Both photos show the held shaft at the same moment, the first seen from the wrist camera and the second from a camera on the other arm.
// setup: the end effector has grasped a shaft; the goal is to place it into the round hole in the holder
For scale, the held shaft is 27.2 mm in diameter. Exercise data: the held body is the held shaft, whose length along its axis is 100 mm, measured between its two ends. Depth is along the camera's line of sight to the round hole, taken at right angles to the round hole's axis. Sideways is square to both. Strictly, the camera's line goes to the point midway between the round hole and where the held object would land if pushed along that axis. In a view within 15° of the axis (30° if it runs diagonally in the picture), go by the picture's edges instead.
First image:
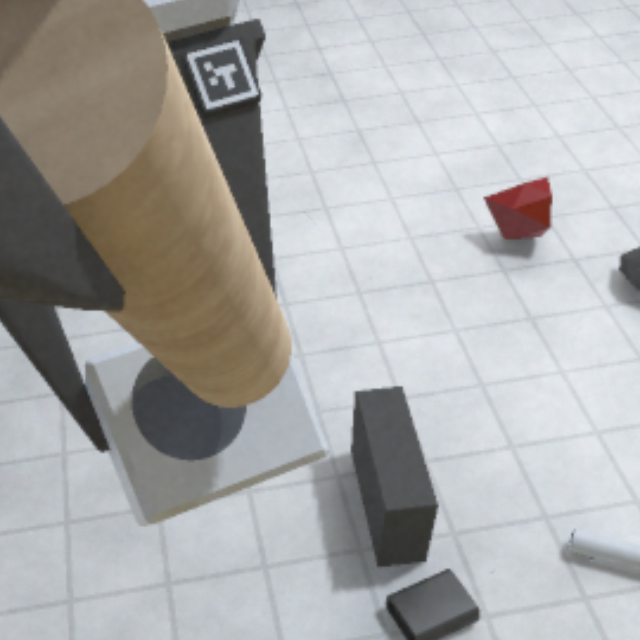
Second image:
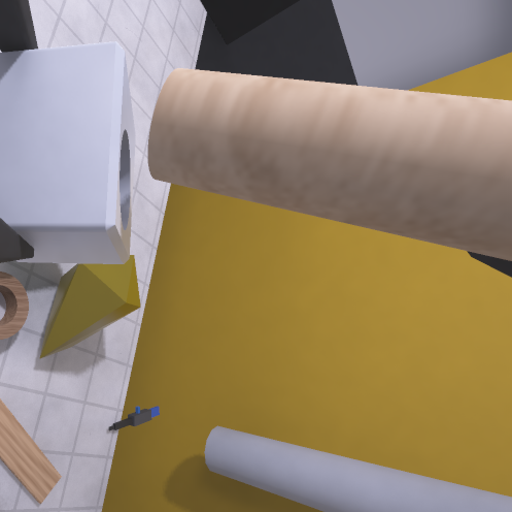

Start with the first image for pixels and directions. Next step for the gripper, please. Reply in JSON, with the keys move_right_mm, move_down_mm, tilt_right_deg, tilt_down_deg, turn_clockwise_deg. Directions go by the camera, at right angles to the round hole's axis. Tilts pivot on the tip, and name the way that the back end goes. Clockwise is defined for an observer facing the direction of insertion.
{"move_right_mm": -8.6, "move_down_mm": 10.8, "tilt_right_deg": 21, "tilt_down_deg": 3, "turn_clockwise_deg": 0}
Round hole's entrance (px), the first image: [189, 403]
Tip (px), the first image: [233, 349]
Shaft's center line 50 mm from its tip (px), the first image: [173, 265]
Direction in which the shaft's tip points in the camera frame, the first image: [0.17, 0.07, 0.98]
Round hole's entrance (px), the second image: [125, 182]
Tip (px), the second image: [168, 128]
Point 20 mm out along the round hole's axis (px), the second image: [194, 180]
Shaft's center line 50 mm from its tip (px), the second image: [379, 163]
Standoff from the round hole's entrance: 12.0 mm
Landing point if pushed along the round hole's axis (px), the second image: [125, 130]
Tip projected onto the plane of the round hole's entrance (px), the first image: [224, 360]

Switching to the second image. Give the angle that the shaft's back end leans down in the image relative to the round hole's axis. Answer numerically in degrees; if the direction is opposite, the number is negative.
12

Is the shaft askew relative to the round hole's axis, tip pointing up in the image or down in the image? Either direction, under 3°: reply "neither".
Up
